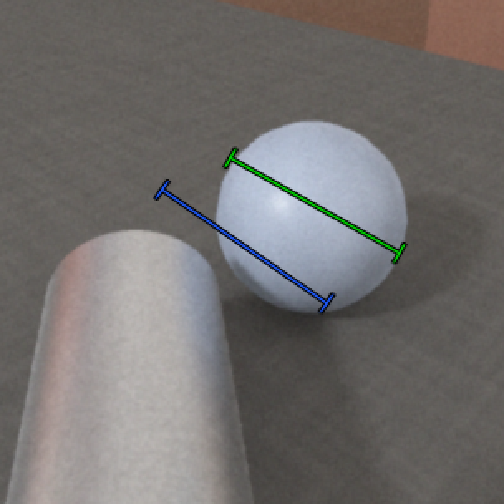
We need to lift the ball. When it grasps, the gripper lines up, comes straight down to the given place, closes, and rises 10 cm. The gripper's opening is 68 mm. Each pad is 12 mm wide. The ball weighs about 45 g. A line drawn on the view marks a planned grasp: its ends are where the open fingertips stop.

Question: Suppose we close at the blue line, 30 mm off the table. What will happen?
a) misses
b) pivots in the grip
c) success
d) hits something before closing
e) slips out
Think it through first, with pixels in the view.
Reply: Open fingertips: (162, 189) and (326, 303)
Way in: clear.
The fingers overlap it by 12 mm from their tips.
They meet a corner or a slope.
That's too steep for friction to hold.
Answer: e
